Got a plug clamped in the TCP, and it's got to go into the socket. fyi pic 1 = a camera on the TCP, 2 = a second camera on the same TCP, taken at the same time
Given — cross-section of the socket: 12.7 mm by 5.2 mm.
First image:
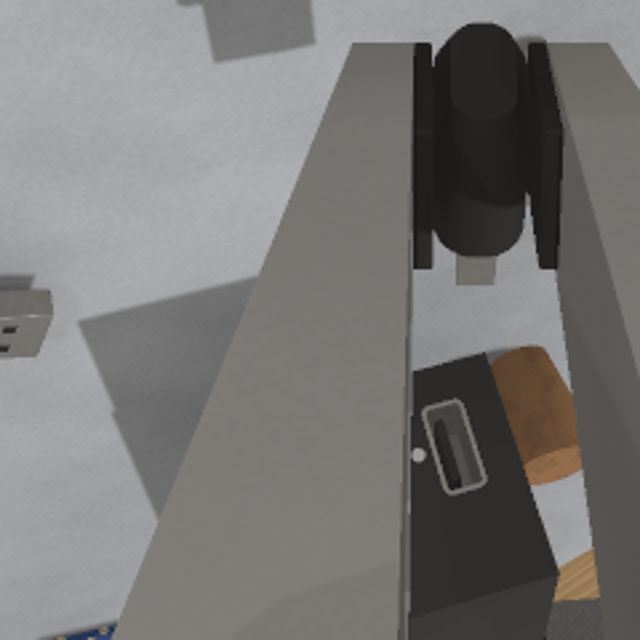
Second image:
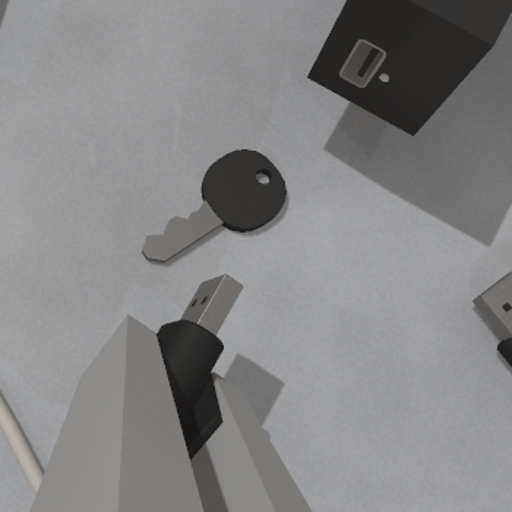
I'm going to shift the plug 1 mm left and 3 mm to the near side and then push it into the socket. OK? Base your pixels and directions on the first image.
No. Turn the plug 16° counterclockwise, as seen from its back end. Then make that move, and push it straight in.
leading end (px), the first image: (474, 240)
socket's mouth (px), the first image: (453, 446)
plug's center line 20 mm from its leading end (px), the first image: (479, 147)
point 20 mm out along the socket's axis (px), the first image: (456, 390)
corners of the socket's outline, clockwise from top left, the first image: (424, 411), (458, 402), (483, 481), (449, 491)
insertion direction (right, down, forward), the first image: [0.00, 0.61, 0.79]
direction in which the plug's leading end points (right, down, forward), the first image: [0.00, 0.61, 0.79]
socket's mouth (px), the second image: (362, 64)
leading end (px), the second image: (222, 283)
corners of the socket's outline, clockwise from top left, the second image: (361, 40), (384, 53), (362, 86), (341, 75)
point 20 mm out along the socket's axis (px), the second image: (318, 139)
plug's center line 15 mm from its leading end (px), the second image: (185, 348)
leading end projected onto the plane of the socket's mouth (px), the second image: (348, 65)
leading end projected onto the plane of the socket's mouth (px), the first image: (464, 427)
